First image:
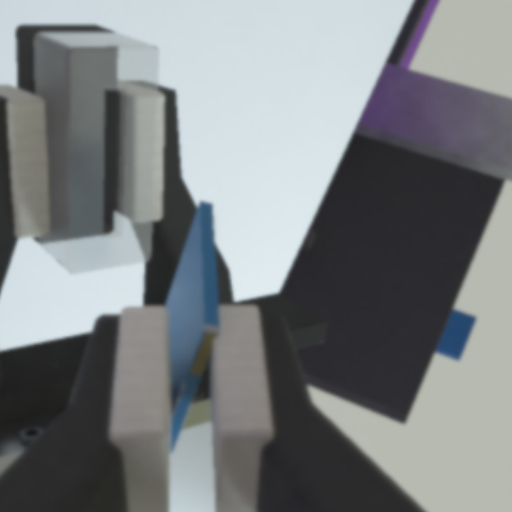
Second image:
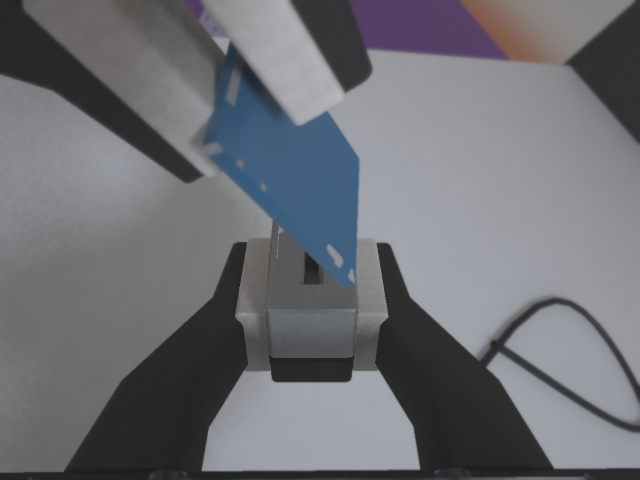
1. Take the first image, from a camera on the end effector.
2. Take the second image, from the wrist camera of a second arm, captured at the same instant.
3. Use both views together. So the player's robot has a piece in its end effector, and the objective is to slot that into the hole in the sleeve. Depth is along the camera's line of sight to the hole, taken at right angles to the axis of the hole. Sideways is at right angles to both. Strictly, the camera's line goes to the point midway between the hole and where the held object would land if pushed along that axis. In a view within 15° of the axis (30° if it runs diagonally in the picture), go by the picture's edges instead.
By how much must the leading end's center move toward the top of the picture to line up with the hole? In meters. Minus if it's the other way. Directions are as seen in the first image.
0.006
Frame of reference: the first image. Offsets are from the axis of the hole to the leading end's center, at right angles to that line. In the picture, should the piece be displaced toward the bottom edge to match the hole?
No
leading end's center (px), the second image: (352, 218)
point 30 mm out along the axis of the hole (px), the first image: (207, 225)
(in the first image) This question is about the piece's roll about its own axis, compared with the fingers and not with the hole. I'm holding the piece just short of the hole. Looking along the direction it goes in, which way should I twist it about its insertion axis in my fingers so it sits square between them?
Counterclockwise
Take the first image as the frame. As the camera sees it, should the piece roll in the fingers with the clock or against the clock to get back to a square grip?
against the clock
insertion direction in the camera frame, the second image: [-0.02, 0.73, 0.68]
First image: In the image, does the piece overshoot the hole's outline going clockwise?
Yes.
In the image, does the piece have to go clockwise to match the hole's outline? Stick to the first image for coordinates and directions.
No.
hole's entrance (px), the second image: (312, 236)
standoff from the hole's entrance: 0.015 m
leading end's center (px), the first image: (186, 261)
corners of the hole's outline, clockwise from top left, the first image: (106, 90), (123, 89), (119, 233), (104, 235)
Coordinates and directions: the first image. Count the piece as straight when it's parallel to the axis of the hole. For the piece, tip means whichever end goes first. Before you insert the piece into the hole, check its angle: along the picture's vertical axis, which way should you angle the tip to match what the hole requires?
Down
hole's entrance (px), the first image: (113, 165)
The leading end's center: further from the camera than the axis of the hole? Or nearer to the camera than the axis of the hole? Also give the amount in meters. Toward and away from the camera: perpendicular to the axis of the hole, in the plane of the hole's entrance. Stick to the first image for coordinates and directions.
0.013 m further
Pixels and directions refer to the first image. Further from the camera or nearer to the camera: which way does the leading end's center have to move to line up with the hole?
nearer
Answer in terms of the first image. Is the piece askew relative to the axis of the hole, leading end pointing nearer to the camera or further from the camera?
further
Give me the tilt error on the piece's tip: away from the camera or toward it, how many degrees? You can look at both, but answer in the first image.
Away from the camera, 18°
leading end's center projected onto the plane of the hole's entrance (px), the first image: (144, 231)
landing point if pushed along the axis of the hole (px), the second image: (347, 283)
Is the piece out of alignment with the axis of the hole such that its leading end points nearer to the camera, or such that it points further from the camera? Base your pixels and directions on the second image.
further
